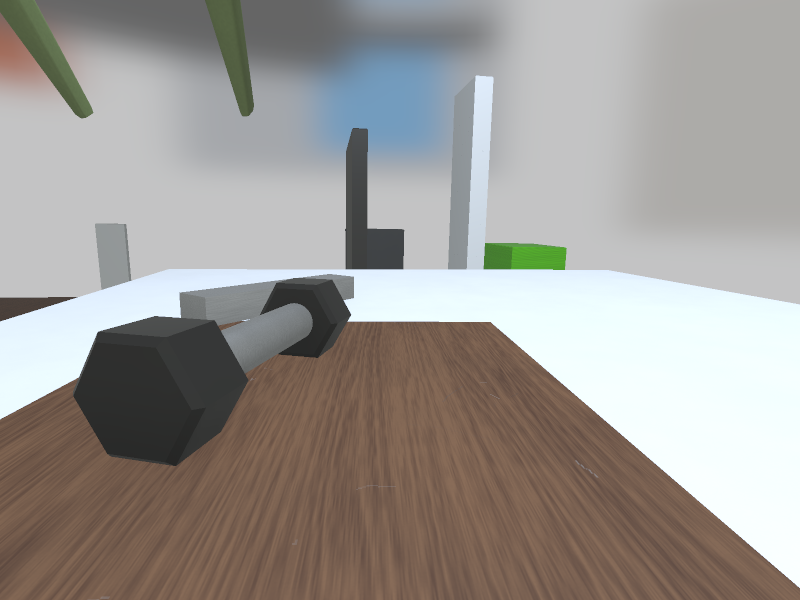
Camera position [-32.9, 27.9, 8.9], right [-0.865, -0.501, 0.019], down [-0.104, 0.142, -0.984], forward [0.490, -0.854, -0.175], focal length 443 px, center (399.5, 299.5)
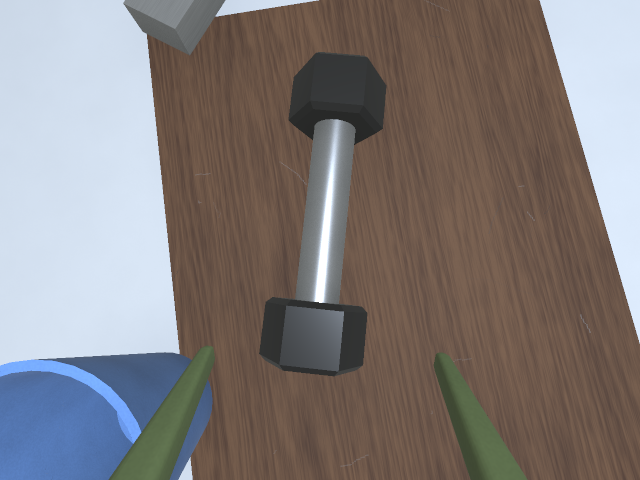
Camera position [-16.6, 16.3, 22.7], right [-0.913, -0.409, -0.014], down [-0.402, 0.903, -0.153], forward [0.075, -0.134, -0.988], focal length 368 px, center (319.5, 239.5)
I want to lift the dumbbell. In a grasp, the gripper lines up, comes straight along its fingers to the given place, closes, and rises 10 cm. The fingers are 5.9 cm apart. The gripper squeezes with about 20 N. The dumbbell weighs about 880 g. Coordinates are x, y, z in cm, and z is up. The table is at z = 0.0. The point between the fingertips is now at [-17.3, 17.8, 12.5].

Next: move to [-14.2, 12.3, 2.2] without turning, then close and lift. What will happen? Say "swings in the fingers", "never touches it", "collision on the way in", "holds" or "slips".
holds
